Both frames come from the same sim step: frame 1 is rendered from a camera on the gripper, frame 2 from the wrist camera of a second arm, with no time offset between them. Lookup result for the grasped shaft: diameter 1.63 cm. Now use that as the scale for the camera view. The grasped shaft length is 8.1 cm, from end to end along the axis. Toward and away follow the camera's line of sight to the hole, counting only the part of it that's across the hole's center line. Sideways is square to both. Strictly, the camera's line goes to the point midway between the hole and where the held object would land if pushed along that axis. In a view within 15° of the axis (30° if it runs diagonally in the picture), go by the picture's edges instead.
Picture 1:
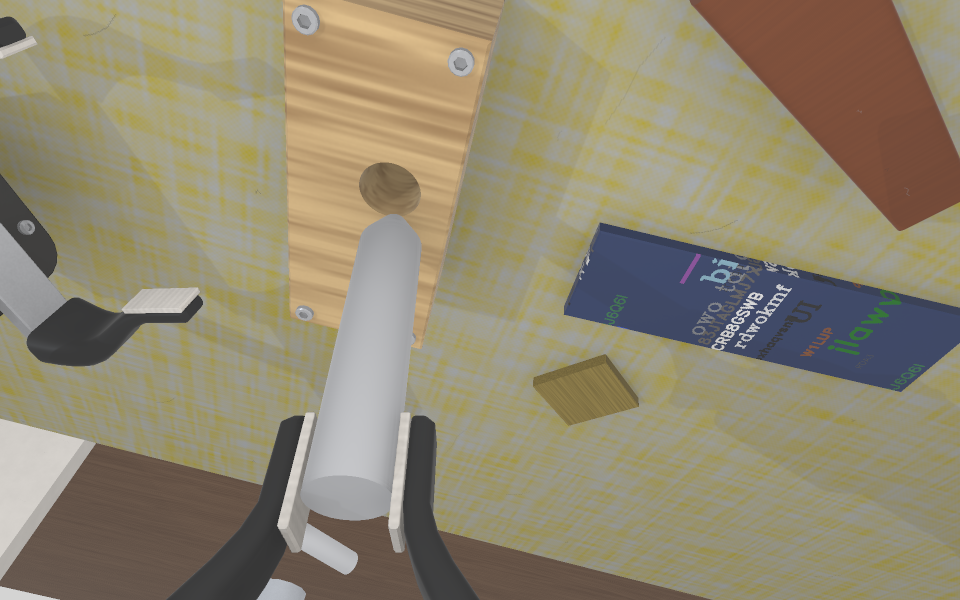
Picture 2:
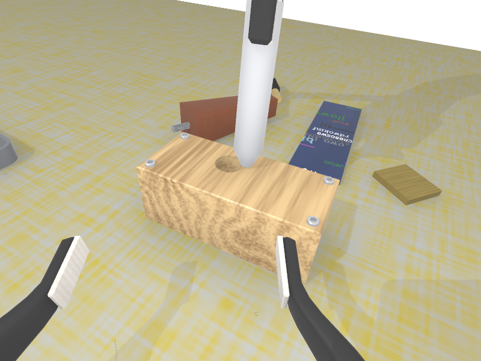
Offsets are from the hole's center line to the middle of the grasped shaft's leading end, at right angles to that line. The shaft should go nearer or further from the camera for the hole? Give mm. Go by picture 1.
Nearer, 9 mm.

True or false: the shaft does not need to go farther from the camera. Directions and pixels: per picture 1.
True

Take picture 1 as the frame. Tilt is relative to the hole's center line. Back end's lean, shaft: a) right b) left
a

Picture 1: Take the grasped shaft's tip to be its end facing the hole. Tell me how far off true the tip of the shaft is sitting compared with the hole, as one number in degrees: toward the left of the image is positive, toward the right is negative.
7°

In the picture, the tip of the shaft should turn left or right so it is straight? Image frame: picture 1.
right

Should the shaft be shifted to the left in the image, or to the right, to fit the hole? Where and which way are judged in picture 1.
It should be shifted to the left.

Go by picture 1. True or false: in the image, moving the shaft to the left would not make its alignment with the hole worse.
True

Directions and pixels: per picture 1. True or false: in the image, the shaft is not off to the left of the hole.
True
